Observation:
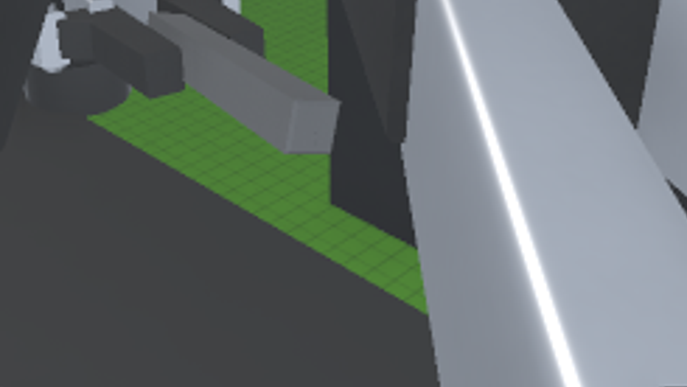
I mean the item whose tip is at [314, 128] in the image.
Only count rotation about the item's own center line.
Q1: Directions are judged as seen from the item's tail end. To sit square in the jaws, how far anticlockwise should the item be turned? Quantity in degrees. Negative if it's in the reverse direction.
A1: -16

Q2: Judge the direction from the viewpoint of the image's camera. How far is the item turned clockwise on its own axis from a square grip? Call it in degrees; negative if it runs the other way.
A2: 16
